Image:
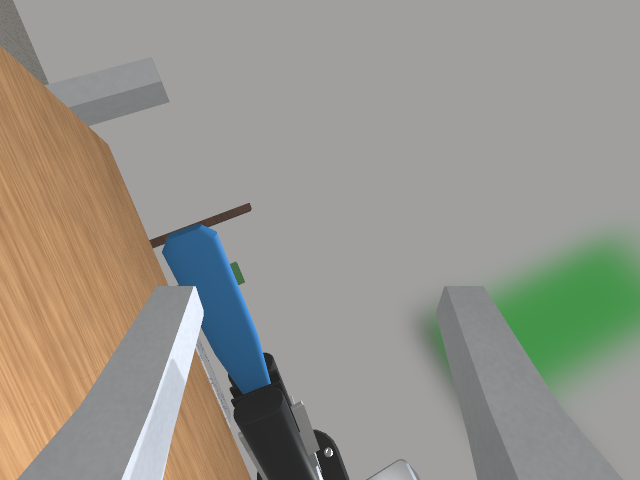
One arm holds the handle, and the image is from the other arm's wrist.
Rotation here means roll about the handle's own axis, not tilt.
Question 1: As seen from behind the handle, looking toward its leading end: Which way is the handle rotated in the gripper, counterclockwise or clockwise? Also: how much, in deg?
Clockwise, 5°
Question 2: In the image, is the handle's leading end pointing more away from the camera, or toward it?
Toward
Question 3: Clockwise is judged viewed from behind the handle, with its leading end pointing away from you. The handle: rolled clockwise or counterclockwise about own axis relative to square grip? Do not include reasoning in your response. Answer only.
Clockwise
